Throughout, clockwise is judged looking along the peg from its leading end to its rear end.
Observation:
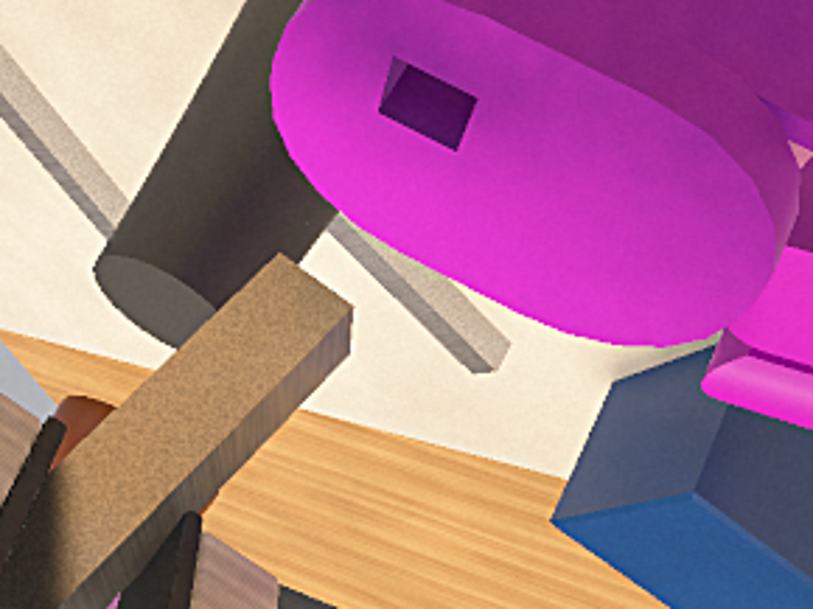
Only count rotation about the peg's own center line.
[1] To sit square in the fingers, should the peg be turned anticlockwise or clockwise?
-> Anticlockwise

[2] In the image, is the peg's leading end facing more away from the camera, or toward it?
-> Away

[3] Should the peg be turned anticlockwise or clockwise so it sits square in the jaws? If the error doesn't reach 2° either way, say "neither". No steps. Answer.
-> Anticlockwise
